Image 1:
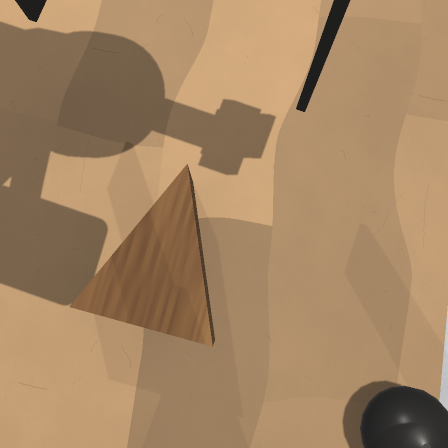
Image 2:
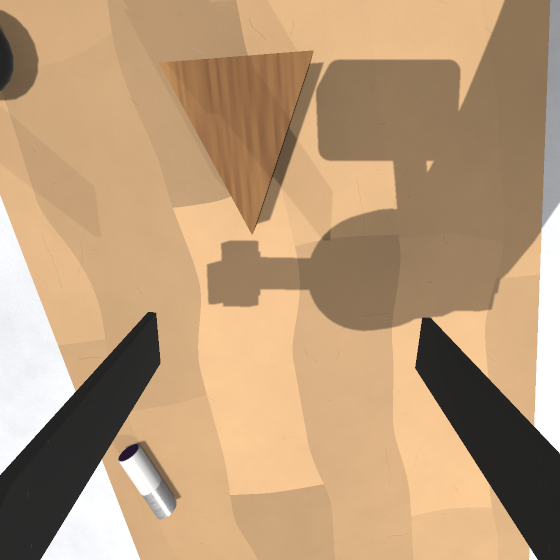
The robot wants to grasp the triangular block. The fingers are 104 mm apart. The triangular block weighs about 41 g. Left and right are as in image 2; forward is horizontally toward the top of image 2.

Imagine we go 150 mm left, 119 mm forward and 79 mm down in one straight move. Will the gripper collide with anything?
Yes
